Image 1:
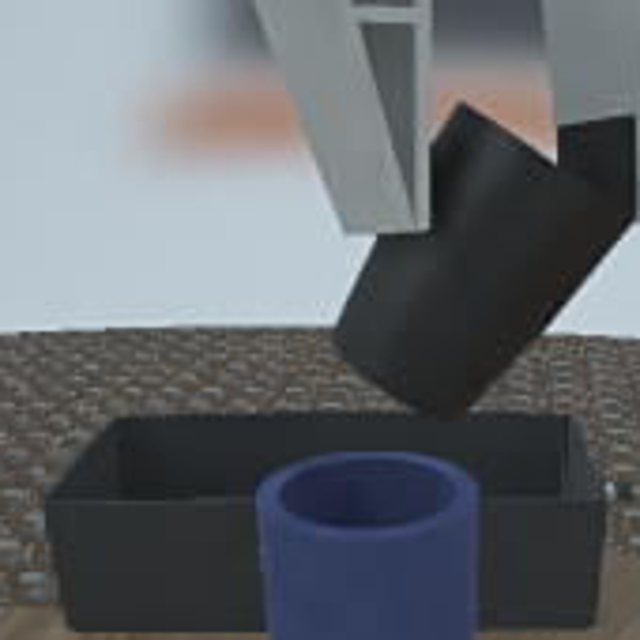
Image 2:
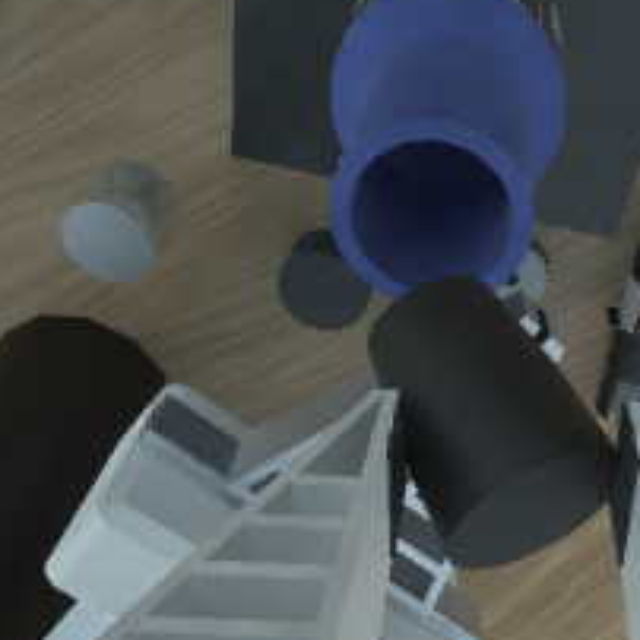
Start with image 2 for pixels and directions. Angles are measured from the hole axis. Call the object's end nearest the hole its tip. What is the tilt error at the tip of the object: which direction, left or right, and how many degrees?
Left, 30°
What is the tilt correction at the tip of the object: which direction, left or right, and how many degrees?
Right, 30°
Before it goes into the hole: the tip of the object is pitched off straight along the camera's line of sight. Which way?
Toward the lens
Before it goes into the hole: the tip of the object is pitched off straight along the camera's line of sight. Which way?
Toward the lens
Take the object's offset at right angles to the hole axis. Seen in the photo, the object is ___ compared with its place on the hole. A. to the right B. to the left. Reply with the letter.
A
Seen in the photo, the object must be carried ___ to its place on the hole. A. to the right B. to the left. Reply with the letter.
B
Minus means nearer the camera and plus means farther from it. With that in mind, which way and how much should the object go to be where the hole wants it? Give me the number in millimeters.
-7 mm
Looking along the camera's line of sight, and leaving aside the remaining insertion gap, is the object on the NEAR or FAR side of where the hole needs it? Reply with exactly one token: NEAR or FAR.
FAR
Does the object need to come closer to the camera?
Yes.
